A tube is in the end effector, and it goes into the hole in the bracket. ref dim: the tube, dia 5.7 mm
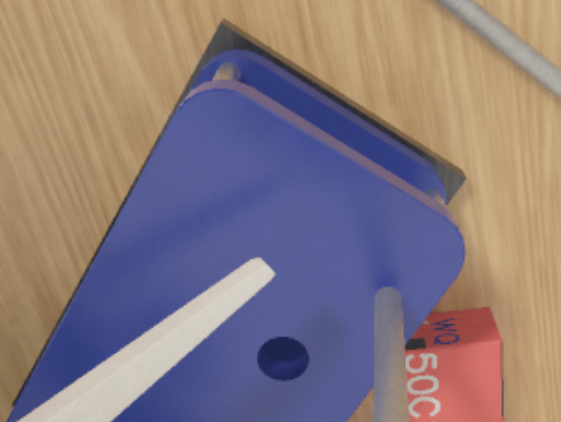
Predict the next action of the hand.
Tilt the tube's tail end 3 deg to the right and 3 deg further from the camera, pivoting on its tip. Shift the tube 23 mm to the left and 16 mm further from the camera. Then push it straight in.
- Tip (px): [388, 299]
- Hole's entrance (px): [283, 359]
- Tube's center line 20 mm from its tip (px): [389, 344]
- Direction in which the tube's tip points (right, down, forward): [0.00, -0.42, 0.91]
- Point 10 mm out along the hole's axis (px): [280, 384]
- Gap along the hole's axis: 3 mm
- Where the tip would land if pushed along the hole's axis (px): [387, 292]
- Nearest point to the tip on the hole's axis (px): [282, 366]
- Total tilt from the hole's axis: 4 deg
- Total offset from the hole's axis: 28 mm
